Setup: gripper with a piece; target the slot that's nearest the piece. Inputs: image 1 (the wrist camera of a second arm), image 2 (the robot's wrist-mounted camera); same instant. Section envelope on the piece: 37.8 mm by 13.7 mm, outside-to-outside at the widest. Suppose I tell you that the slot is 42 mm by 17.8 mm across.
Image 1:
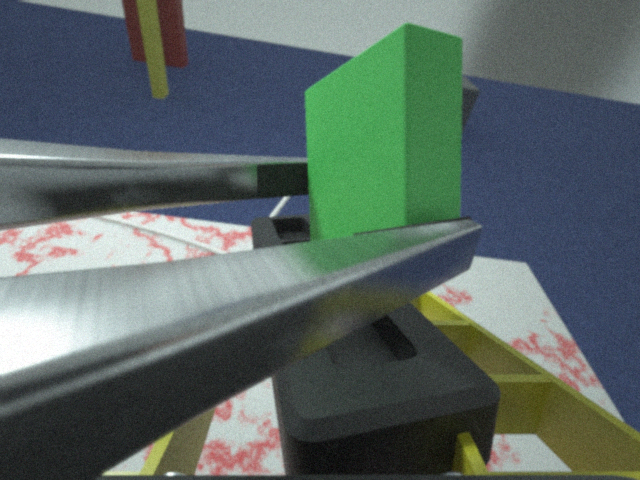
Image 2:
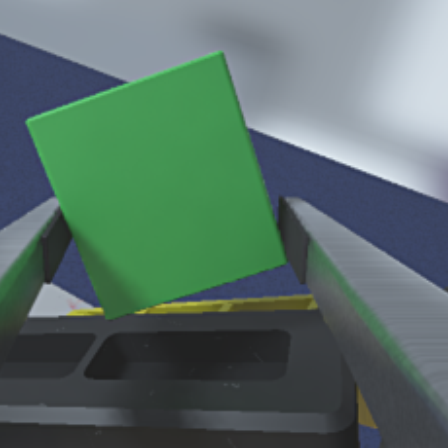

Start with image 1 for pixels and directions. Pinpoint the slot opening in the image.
(347, 311)
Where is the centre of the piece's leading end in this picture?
(372, 260)
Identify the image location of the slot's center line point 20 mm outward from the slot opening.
(348, 234)
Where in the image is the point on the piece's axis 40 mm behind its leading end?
(369, 78)
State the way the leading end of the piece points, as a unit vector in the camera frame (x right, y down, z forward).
[0.03, 0.99, 0.12]
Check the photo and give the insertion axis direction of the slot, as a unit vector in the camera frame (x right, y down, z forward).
[0.02, 0.96, 0.28]
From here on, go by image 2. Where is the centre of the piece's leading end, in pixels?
(195, 281)
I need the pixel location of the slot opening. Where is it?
(186, 353)
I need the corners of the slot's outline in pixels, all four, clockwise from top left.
(109, 332), (292, 329), (285, 381), (78, 379)
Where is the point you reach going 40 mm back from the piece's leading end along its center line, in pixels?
(128, 94)
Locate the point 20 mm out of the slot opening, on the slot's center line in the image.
(170, 267)
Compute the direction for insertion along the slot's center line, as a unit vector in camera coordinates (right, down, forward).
[0.17, 0.93, 0.32]
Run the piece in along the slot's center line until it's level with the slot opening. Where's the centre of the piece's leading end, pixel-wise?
(206, 340)
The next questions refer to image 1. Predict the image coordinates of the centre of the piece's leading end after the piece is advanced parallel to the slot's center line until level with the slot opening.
(371, 315)
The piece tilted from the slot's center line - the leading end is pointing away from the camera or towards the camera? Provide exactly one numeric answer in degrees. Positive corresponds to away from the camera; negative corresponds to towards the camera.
-10
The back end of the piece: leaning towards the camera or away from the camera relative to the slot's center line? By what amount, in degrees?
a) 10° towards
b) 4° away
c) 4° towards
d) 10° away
d
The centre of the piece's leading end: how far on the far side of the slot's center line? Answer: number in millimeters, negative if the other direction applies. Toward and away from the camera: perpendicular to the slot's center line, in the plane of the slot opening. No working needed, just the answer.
-1
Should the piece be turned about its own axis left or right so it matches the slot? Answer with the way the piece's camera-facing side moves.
Left
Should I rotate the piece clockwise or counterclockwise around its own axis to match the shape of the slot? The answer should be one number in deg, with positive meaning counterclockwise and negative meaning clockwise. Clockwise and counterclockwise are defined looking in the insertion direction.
-15
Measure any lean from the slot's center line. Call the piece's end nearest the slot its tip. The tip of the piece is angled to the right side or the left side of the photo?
It is angled to the right side.
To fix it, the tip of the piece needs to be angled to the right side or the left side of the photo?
It needs to be angled to the left side.
